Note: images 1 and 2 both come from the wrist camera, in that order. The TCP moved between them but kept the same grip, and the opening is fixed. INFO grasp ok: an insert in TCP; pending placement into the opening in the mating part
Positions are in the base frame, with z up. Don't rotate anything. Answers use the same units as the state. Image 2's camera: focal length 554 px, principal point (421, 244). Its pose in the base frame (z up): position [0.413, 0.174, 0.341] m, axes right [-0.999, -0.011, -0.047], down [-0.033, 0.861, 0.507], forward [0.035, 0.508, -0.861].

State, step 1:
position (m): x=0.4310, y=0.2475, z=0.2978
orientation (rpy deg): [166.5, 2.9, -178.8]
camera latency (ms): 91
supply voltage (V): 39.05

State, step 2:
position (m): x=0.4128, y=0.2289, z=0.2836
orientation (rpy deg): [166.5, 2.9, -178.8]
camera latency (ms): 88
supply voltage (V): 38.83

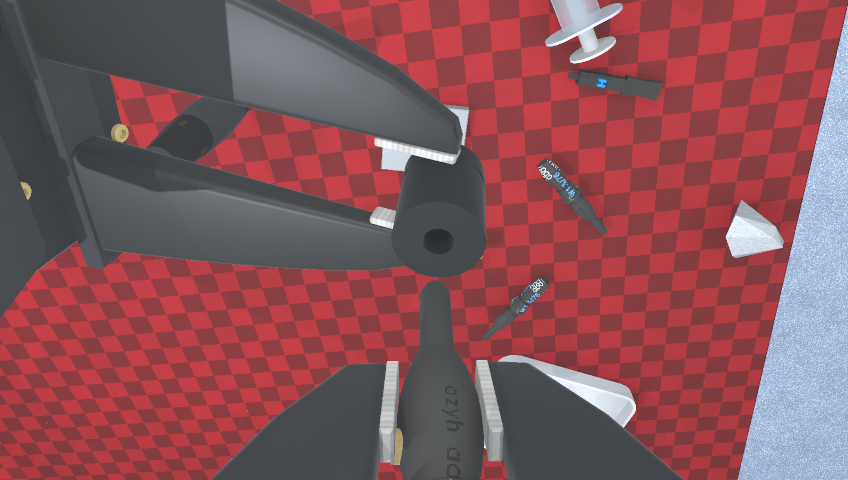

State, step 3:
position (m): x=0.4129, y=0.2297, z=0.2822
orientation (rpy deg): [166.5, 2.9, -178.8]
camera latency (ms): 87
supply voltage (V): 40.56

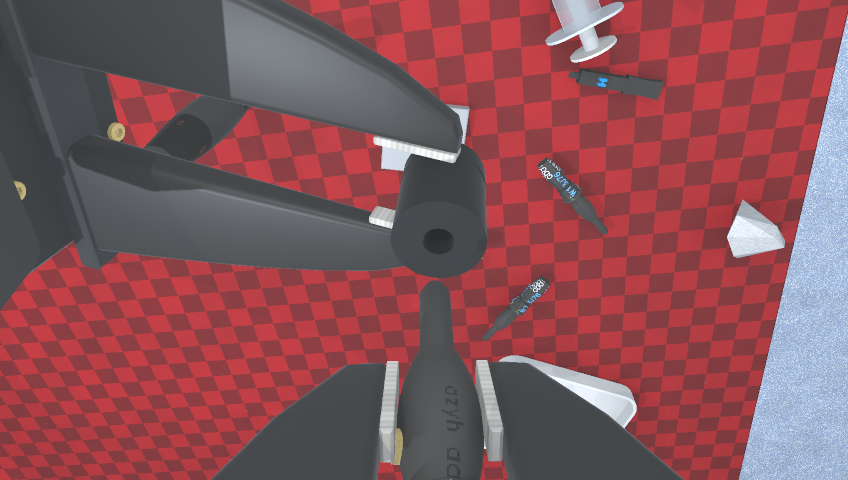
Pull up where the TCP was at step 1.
x=0.4310, y=0.2475, z=0.2978
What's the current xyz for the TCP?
x=0.4129, y=0.2297, z=0.2822
